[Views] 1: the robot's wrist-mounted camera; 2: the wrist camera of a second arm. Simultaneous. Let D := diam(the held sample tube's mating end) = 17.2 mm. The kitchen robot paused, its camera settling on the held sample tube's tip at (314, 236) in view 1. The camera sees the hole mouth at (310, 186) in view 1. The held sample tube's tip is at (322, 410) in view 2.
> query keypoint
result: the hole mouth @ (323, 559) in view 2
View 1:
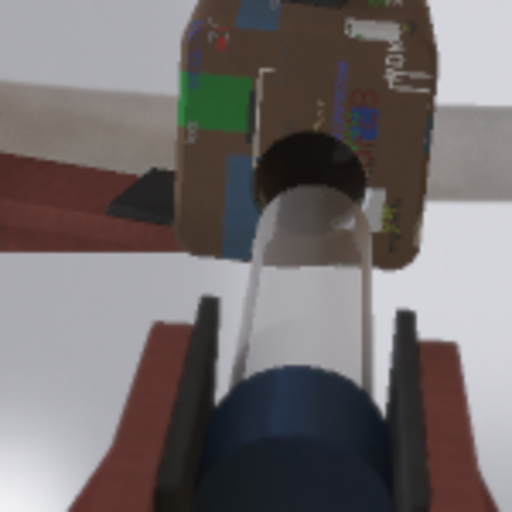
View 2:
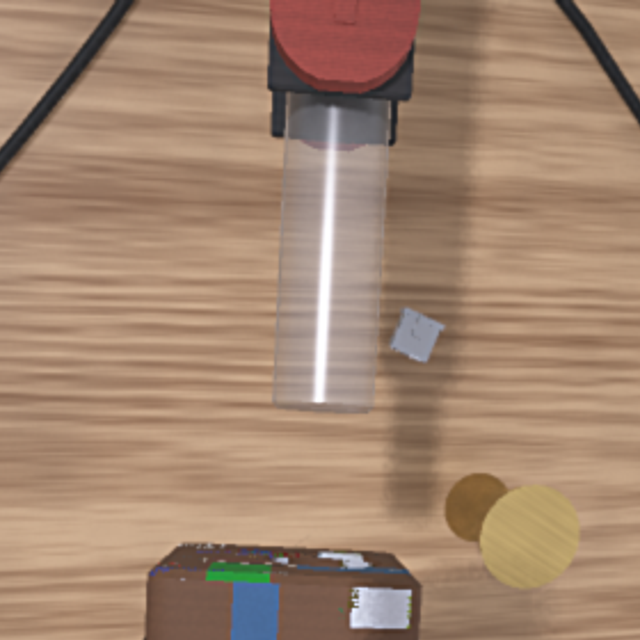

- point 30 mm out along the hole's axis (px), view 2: (333, 382)
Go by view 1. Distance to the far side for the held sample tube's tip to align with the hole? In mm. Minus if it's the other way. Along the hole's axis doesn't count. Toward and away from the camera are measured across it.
1.5
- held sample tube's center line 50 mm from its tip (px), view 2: (338, 103)
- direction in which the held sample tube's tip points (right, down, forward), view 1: [-0.05, -0.34, 0.94]
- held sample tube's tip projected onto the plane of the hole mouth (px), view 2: (314, 558)
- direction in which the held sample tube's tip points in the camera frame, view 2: [-0.06, 0.99, 0.10]
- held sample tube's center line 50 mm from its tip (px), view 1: (301, 397)
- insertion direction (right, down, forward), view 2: [-0.06, 0.99, 0.10]
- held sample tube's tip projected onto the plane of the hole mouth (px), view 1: (318, 179)
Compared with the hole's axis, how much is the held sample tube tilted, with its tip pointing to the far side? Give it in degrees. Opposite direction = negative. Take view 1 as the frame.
0
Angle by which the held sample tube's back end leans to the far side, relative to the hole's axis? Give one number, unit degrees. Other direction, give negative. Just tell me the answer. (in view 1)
0
